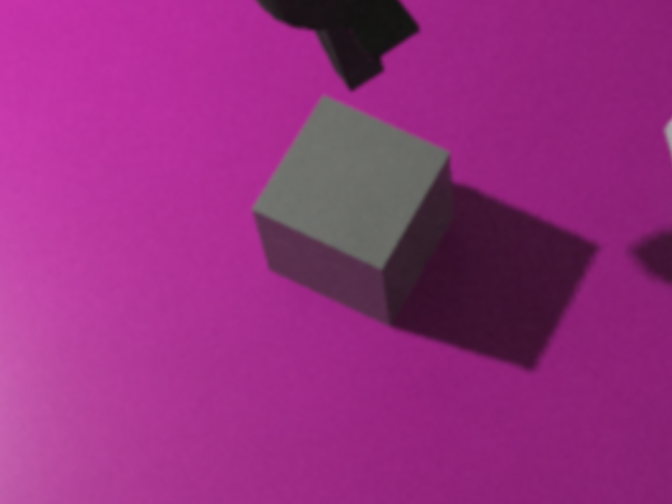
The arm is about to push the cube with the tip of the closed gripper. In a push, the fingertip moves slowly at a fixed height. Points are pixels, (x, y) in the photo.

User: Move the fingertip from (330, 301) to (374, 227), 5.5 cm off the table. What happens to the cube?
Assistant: It slides, and turns counterclockwise by about 20° (seen from above).
